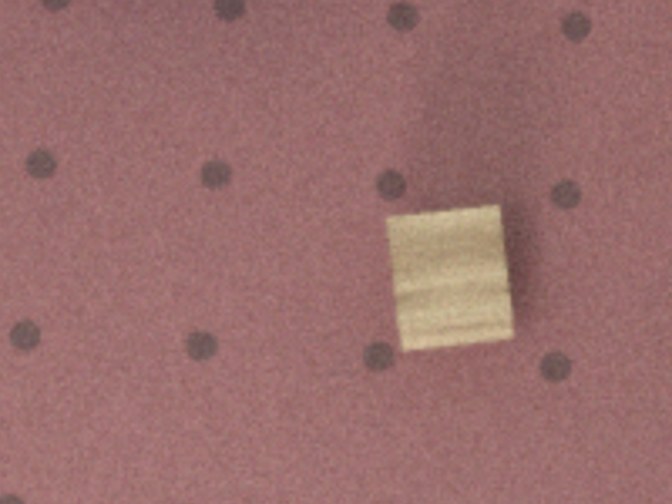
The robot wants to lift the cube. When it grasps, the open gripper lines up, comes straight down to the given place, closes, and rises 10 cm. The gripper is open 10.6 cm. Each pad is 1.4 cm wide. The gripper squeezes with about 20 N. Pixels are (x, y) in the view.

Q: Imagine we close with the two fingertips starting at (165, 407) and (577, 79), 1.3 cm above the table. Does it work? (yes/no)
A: no
